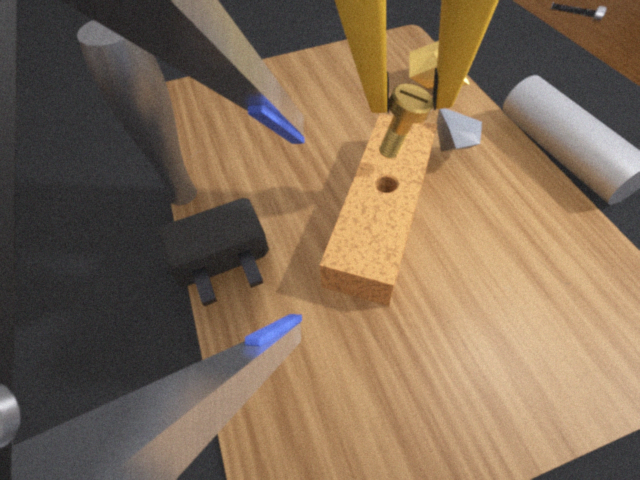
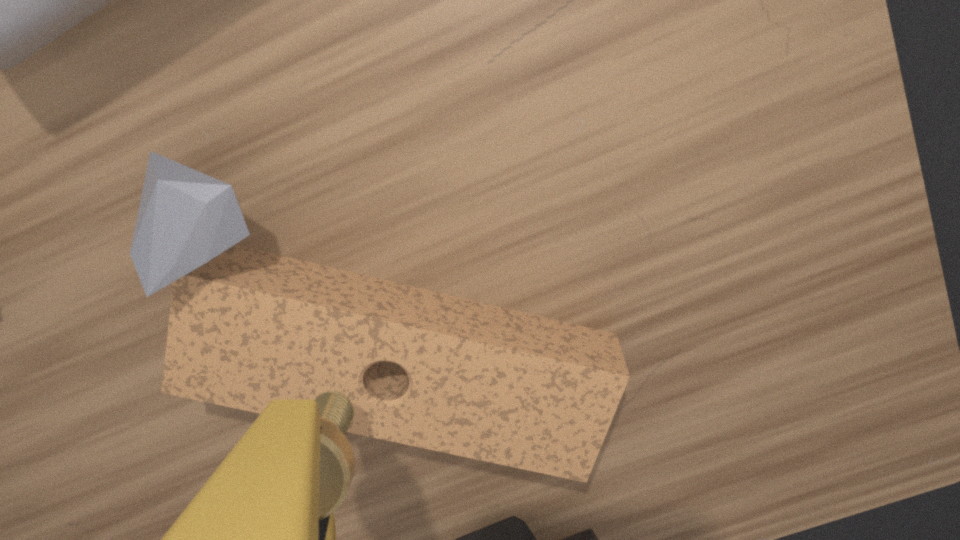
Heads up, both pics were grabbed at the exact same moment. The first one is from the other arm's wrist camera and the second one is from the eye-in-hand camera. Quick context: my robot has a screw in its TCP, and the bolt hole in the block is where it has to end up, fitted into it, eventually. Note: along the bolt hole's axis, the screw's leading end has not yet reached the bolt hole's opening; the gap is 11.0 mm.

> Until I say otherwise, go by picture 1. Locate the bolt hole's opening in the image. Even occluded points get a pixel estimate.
(386, 183)

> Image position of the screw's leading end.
(388, 152)

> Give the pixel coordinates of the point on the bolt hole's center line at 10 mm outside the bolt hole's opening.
(388, 169)

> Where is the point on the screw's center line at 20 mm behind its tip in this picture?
(402, 120)

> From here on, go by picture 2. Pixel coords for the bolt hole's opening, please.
(385, 383)

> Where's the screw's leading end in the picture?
(332, 410)

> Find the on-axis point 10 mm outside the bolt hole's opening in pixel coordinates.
(380, 408)

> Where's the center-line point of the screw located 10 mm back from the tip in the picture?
(323, 428)

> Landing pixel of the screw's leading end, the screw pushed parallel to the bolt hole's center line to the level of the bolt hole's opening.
(340, 383)

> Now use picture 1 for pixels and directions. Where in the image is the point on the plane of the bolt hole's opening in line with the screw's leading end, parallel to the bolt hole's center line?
(386, 168)

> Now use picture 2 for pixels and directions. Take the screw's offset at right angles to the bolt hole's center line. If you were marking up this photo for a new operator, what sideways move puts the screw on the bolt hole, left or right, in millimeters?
Right, 10 mm

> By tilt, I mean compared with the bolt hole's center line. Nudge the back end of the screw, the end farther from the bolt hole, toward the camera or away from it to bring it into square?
Away from it

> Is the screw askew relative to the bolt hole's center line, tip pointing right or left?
Right

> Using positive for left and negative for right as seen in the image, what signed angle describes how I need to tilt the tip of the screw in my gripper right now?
4°

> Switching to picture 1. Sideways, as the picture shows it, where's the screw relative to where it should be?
Too far left
